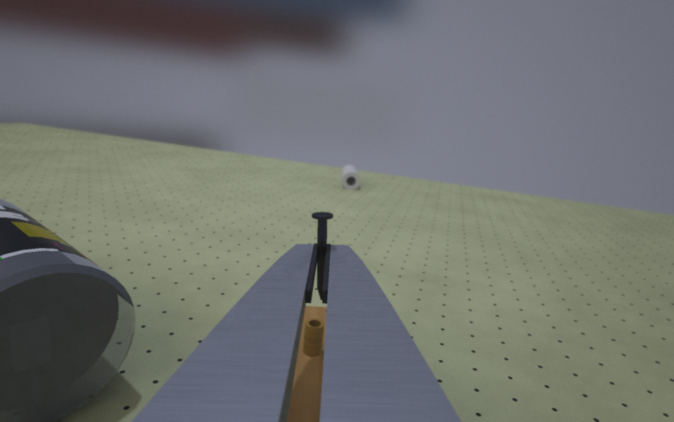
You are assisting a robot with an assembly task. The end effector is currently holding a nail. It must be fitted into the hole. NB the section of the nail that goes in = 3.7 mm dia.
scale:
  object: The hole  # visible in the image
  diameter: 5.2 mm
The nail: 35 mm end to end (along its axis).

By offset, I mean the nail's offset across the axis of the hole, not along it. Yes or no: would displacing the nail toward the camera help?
No
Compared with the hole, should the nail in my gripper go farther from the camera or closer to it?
It should go farther from the camera.
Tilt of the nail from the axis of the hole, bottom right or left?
right
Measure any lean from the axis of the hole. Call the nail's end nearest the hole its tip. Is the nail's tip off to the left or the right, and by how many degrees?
The right, 4°
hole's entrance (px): [314, 323]
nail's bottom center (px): [321, 299]
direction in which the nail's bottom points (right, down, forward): [-0.02, 0.97, 0.24]
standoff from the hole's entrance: 11.5 mm
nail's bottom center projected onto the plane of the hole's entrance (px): [318, 325]
